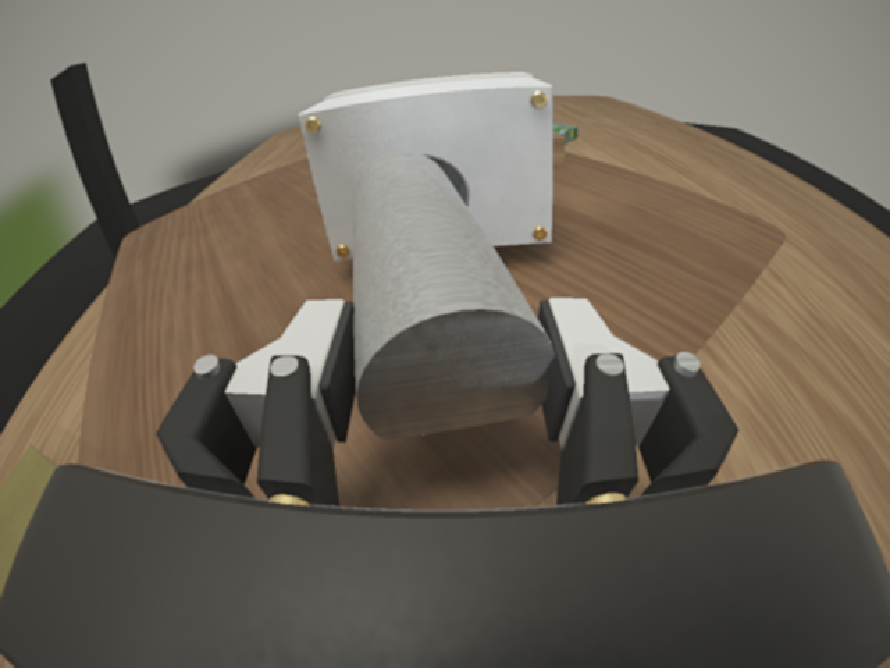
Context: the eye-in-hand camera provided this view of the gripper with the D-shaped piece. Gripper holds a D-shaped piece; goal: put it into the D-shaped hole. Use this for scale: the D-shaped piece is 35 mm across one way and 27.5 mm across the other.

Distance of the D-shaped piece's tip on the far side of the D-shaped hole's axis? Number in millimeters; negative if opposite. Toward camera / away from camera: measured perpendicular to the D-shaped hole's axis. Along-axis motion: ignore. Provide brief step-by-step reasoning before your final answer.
Tip at (402,197), D-shaped hole at (421,201)
Gap along the axis ≈ 18.6 mm
Pushed straight in, it lands at (406,181)
Its miss has a component of 16.6 px to the near side
Scale that way ≈ 2.28 px/mm
Offset = 16.6 / 2.28 = 7.3 mm
=> -7.3

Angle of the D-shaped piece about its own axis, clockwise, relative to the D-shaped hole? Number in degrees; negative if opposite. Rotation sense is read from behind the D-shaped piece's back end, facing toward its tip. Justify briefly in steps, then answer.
Across its tip, its midline runs from (354,203) to (449,194)
Matched to the D-shaped hole, that would run from (354,207) to (449,190)
So it's rolled about 5° clockwise
=> +5

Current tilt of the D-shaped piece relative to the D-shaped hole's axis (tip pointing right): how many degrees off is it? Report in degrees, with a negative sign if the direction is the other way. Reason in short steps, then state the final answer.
Tip at (402,197)
50 mm back along its center line: (421,264)
If it were straight, that would be at (384,267)
The difference has a component of 35.9 px right
At about 3.91 px/mm, that's 35.9 / 3.91 = 9.2 mm
Its back end leans asin(9.2 / 50) = 11° that way, so its tip points left
=> -11

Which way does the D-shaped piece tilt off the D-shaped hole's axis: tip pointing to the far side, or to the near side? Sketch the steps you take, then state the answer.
Tip at (402,197)
50 mm back along its center line: (421,264)
If it were straight, that would be at (384,267)
The difference has a component of 7.7 px to the near side
At about 3.37 px/mm, that's 7.7 / 3.37 = 2.3 mm
Its back end leans asin(2.3 / 50) = 3° that way, so its tip points to the far side
=> far side

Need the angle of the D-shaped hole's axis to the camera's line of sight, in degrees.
21

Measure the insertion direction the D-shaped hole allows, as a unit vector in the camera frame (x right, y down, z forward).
[0.00, -0.64, 0.77]

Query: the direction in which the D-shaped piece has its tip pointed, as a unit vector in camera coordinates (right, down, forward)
[-0.19, -0.62, 0.76]

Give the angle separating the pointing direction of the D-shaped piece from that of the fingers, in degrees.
11

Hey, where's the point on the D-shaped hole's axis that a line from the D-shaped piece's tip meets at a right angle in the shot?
(419,219)
